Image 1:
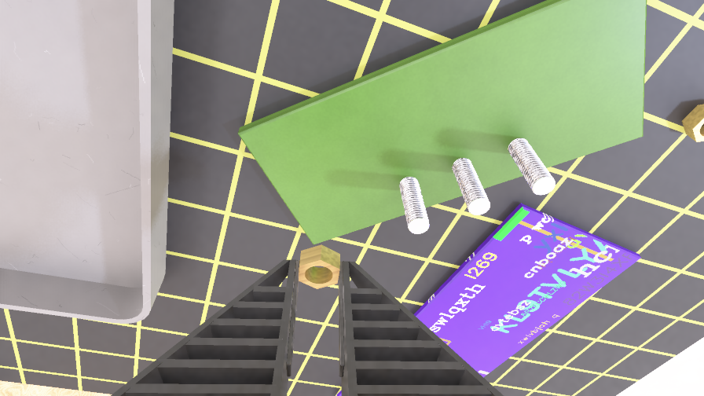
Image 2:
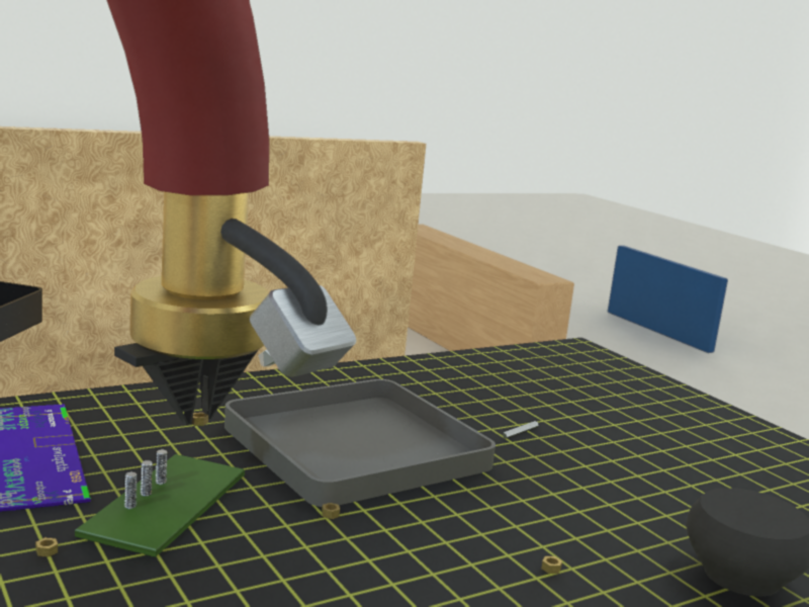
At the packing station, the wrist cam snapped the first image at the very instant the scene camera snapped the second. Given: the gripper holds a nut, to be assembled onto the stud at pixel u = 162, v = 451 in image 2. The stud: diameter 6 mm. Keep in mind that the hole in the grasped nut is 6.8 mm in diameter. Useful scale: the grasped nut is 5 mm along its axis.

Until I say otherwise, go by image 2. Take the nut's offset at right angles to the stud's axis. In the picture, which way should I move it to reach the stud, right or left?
left
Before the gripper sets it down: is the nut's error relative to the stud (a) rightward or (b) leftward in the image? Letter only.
a
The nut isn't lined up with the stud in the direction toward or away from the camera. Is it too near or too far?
Too far
